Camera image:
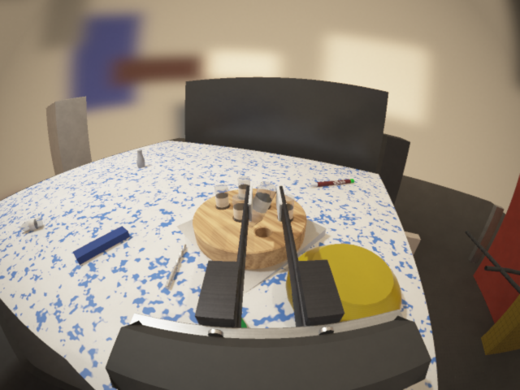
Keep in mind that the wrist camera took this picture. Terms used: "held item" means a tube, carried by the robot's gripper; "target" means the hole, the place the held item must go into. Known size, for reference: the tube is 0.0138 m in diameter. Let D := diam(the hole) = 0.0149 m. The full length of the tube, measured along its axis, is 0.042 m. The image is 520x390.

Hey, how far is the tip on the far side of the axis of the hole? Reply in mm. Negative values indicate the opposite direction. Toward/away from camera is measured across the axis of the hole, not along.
-4.1
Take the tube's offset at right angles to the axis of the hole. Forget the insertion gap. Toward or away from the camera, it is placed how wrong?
Too much toward the camera
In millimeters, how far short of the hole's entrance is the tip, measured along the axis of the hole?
8.5 mm
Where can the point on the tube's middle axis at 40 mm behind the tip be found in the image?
(268, 187)
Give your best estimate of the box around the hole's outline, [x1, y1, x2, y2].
[255, 226, 271, 236]
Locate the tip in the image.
(249, 226)
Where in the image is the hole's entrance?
(263, 231)
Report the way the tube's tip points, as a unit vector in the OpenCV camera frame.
[-0.38, 0.81, 0.44]
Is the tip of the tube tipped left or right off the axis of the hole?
left
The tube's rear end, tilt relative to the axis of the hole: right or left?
right
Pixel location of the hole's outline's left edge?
(254, 231)
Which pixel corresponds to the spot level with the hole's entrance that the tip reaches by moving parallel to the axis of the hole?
(250, 234)
